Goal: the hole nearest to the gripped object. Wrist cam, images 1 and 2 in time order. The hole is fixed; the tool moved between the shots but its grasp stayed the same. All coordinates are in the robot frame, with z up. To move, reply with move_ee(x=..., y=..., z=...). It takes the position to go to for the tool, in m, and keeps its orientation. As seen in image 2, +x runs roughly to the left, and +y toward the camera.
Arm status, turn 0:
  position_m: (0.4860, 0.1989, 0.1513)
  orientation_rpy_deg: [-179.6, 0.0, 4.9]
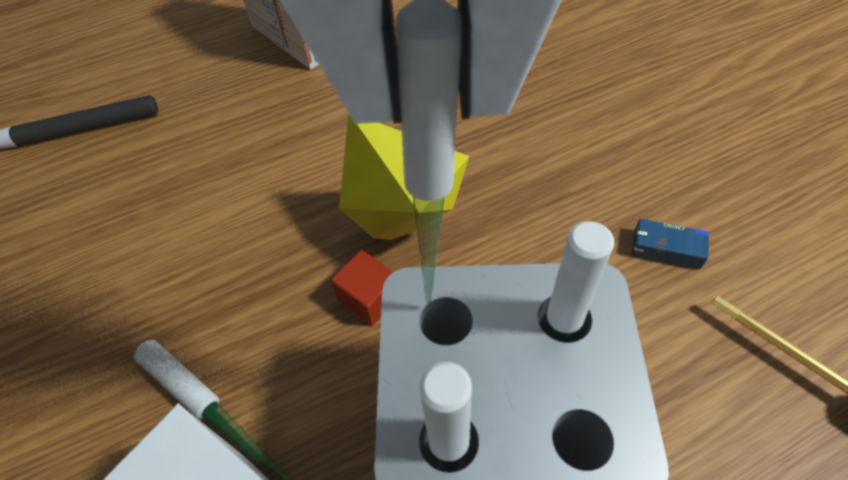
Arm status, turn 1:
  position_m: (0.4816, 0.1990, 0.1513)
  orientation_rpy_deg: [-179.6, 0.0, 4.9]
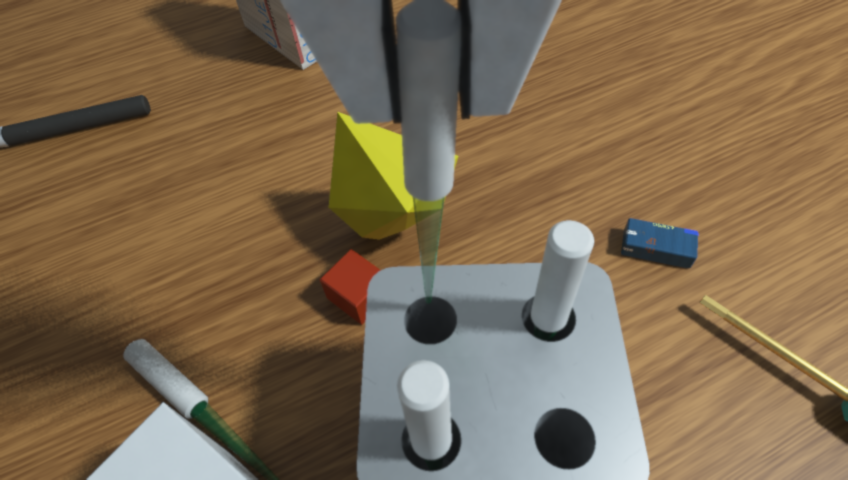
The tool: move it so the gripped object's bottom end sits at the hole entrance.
move_ee(x=0.4811, y=0.2025, z=0.1469)
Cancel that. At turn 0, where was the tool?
(0.4860, 0.1989, 0.1513)
